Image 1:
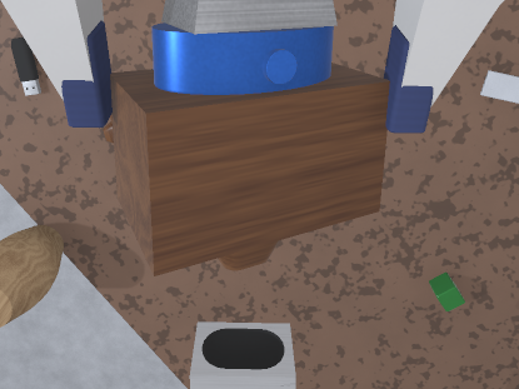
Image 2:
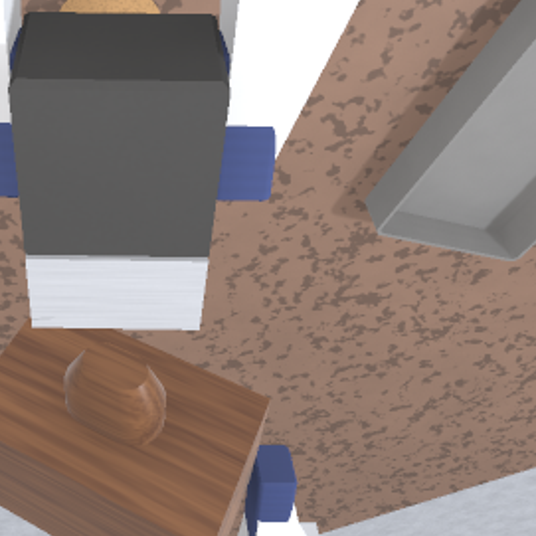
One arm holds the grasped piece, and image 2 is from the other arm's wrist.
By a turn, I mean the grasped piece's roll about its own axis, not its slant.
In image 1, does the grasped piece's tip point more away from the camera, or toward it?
Away
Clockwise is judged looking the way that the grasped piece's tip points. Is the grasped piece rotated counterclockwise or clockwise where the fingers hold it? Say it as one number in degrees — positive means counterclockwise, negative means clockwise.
26.9
